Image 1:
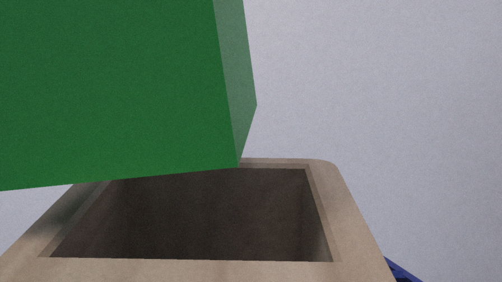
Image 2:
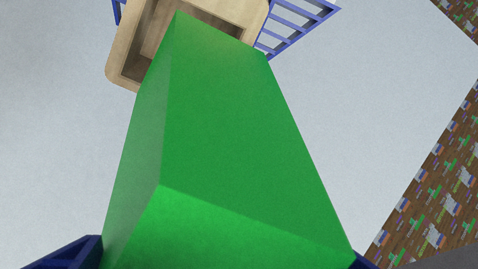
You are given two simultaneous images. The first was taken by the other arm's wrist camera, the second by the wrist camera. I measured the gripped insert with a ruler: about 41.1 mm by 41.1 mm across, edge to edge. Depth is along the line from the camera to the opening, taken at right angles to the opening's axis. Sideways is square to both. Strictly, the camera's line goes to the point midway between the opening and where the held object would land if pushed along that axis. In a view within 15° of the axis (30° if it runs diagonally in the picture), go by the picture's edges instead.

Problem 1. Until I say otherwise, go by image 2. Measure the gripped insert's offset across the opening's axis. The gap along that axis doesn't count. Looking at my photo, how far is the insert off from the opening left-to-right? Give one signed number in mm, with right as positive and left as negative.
+11.7 mm
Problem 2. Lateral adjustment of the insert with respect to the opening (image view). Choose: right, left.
Left
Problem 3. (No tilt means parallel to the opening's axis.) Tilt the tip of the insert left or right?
Right
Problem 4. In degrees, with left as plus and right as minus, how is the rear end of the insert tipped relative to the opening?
-9°
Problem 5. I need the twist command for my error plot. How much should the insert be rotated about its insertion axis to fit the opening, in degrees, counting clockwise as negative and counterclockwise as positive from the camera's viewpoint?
4°
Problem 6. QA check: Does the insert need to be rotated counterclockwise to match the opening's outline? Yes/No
Yes
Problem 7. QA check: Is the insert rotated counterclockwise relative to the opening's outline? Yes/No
No
